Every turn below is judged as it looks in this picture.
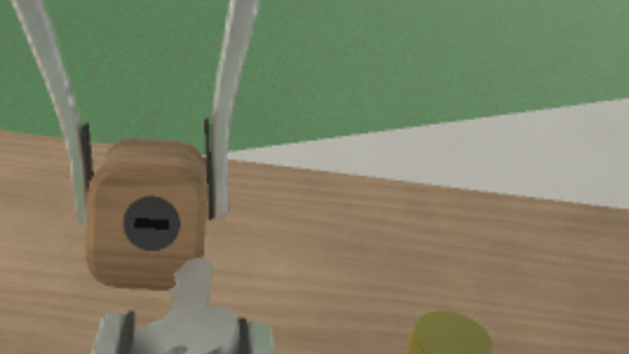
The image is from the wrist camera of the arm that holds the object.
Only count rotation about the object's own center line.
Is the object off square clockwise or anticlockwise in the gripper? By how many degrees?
anticlockwise, 20°
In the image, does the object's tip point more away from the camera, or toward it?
away
